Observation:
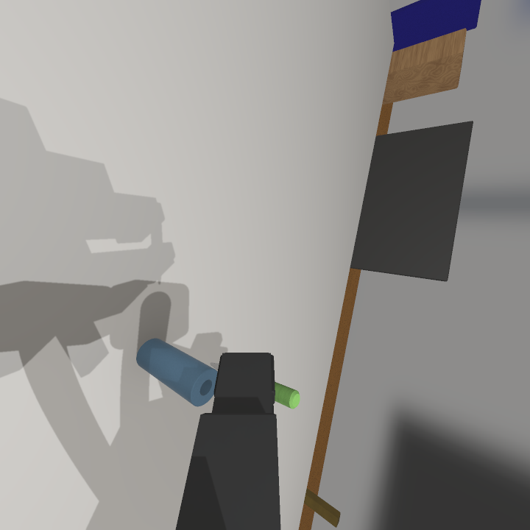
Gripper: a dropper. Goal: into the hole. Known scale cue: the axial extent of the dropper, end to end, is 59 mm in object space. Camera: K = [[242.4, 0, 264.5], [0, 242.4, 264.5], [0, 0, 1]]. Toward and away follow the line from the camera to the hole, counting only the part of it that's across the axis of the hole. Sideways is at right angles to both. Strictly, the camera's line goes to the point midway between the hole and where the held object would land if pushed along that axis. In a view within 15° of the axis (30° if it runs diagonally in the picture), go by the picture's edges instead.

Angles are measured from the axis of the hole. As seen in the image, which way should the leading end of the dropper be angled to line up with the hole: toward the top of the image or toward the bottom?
top
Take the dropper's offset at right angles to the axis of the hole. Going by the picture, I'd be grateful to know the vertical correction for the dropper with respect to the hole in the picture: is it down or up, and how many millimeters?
Down, 11.7 mm
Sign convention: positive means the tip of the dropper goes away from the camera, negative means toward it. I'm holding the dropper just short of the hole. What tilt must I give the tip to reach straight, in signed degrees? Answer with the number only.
-12
